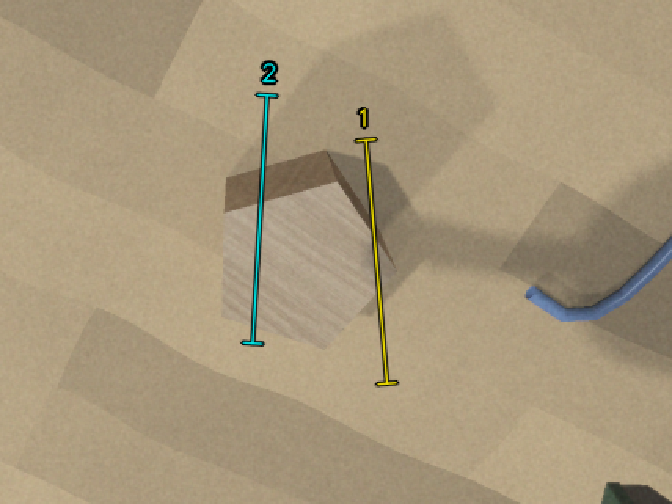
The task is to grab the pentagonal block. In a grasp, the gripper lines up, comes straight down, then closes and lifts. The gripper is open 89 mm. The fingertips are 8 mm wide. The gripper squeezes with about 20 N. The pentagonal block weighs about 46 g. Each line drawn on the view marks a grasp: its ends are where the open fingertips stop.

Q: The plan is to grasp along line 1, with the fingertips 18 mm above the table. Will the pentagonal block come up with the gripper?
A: No.
